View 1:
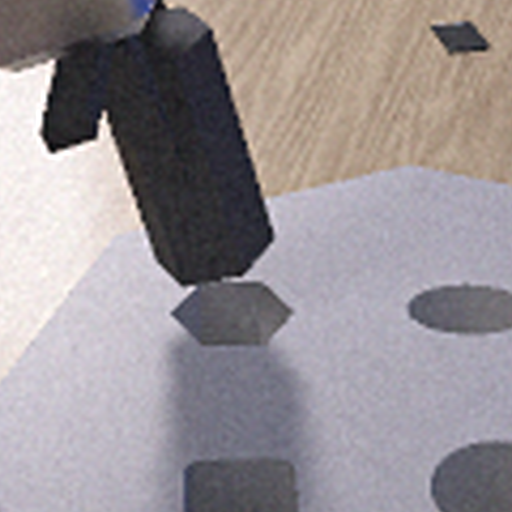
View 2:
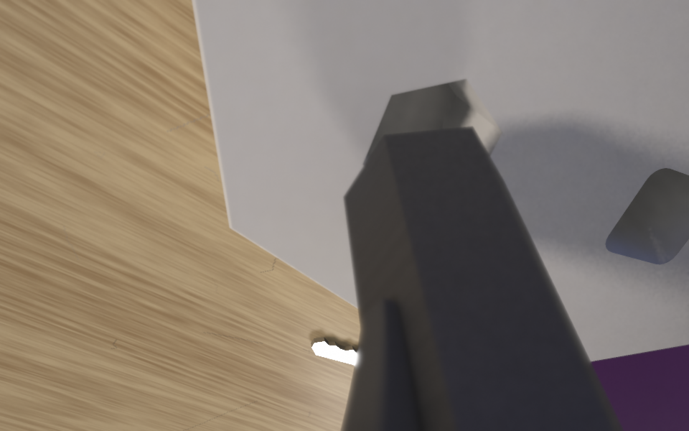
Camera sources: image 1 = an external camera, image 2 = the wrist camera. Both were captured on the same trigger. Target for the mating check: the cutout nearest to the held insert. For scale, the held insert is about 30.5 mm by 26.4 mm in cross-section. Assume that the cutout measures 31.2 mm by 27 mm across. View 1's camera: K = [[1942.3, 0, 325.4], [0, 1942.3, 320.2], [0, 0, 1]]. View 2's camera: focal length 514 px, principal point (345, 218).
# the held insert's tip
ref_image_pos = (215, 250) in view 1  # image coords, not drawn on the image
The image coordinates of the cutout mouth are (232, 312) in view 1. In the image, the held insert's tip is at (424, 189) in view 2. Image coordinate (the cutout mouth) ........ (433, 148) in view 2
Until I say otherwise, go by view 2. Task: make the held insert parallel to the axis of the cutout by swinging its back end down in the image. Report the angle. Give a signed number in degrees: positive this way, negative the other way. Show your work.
Leading end at (424, 189)
30 mm back along its center line: (464, 323)
If it were straight, that would be at (492, 286)
The difference has a component of 39.8 px down in the image
At about 5.52 px/mm, that's 39.8 / 5.52 = 7.2 mm
Its back end leans asin(7.2 / 30) = 14° that way, so its leading end points up in the image
Answer: -14
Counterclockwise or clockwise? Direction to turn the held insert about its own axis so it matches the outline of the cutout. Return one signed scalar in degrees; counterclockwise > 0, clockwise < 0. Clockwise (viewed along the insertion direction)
4
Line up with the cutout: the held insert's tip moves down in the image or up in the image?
up
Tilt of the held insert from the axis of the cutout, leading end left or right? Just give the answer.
right
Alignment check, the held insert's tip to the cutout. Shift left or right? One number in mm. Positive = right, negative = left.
6.8
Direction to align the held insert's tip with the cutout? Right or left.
right
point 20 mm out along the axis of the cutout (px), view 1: (232, 245)
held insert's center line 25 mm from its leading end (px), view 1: (188, 166)
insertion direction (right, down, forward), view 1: [-0.03, 0.81, 0.59]
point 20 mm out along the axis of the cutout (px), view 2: (470, 190)
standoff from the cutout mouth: 14.8 mm
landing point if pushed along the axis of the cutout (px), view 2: (402, 157)
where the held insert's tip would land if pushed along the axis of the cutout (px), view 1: (215, 299)
